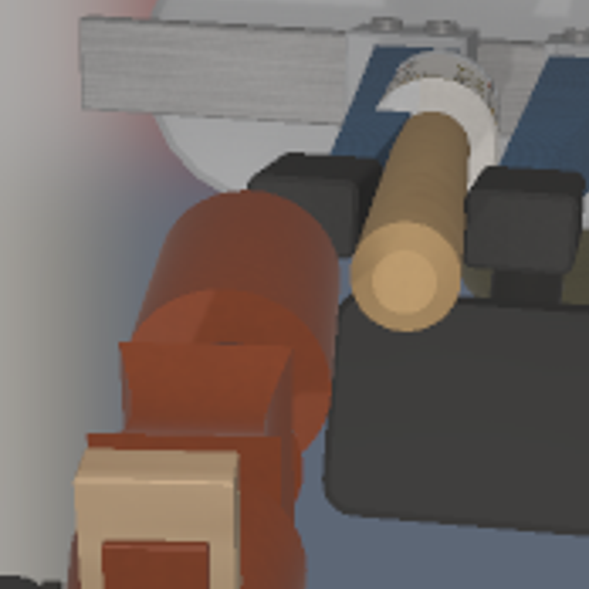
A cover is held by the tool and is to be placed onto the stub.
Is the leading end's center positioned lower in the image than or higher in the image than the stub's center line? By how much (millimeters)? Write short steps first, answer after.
Leading end at (249, 276), stub at (404, 282)
Gap along the axis ≈ 1.3 mm
Pushed straight on, it lands at (251, 272)
Its miss has a component of 9.4 px up in the image
Scale that way ≈ 12.89 px/mm
Offset = 9.4 / 12.89 = 0.7 mm
=> 0.7 mm higher
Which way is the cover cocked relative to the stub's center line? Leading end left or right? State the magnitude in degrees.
3° left
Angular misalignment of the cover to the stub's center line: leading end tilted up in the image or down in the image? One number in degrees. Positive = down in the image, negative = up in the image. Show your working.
Leading end at (249, 276)
30 mm back along its center line: (211, 458)
If it were straight, that would be at (183, 386)
The difference has a component of 74.4 px down in the image
At about 15.97 px/mm, that's 74.4 / 15.97 = 4.7 mm
Its rear end leans asin(4.7 / 30) = 9° that way, so its leading end points up in the image
=> -9
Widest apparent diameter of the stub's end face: 64 px
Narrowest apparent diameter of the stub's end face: 62 px
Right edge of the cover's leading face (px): (340, 274)
